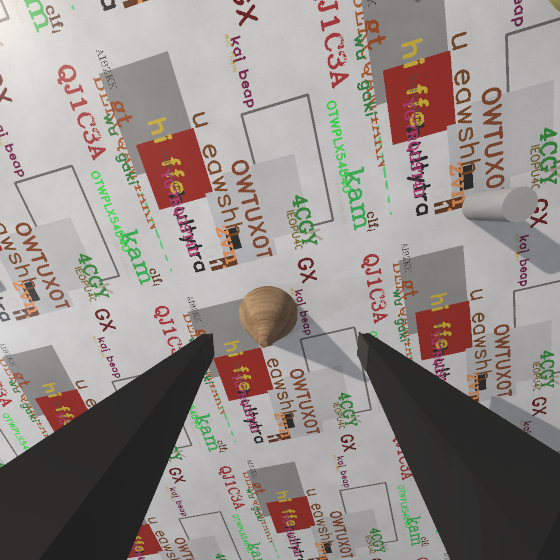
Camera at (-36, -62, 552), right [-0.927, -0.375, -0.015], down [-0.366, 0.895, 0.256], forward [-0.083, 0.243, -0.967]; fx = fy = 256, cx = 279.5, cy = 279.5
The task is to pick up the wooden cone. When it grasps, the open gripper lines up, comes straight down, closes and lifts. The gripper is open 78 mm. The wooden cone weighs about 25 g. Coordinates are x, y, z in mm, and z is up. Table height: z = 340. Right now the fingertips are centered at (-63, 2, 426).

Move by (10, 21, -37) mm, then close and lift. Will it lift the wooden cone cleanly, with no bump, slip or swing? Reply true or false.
true

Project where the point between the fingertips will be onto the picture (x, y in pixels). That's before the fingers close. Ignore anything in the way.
(259, 337)

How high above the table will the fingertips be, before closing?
49 mm
